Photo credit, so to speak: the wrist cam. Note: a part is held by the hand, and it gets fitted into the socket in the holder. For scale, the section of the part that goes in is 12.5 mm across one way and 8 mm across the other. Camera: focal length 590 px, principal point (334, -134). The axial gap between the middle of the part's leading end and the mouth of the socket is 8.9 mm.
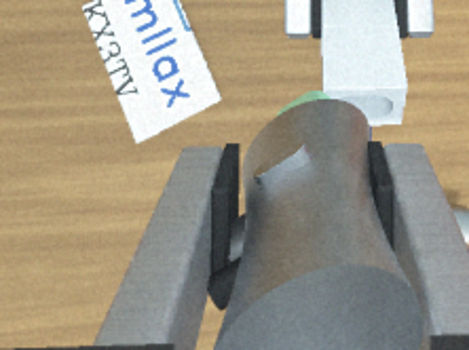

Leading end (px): (305, 114)
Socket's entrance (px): (363, 107)
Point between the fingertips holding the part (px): (303, 184)
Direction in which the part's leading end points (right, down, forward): [-0.06, 0.00, 1.00]
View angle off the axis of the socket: 56°
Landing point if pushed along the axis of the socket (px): (305, 78)

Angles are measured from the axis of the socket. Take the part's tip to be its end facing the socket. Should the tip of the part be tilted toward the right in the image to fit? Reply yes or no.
yes

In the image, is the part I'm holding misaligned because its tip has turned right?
No

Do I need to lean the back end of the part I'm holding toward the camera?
No.

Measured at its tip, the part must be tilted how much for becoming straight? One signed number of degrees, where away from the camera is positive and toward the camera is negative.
-33°

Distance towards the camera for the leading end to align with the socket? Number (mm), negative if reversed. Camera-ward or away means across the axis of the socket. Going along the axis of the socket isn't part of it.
-12

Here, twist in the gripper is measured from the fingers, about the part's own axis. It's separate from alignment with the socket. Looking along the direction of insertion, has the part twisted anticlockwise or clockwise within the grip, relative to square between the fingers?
anticlockwise

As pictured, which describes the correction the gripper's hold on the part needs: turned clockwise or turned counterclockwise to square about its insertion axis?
It needs to be turned clockwise.

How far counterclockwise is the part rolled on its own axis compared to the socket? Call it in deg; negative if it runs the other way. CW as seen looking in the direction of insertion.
31

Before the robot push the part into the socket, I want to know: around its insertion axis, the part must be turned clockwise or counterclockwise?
Clockwise

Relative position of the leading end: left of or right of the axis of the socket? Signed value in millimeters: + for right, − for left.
-13

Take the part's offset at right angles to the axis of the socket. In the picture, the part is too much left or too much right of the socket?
Too much left
